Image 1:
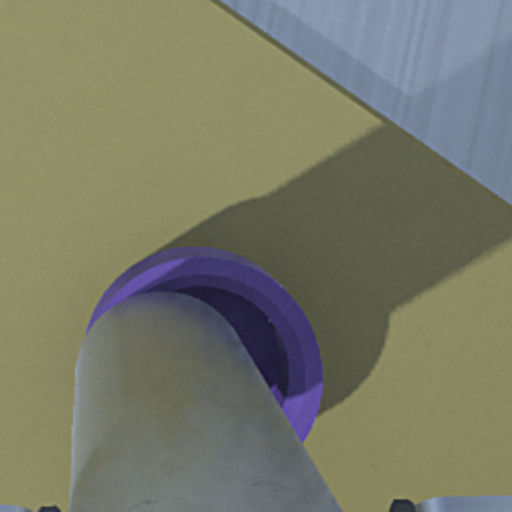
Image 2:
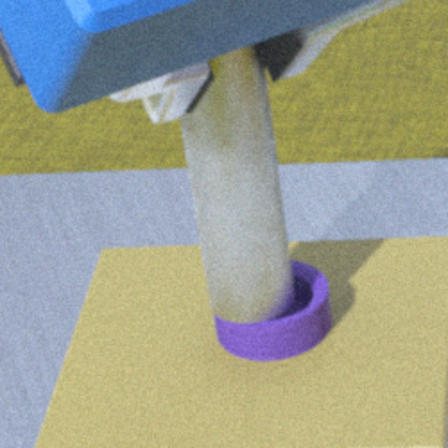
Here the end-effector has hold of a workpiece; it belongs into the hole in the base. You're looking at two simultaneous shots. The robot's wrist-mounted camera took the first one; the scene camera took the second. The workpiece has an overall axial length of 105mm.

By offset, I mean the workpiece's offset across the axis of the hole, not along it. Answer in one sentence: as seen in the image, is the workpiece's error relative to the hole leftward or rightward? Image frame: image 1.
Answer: Its error is leftward.
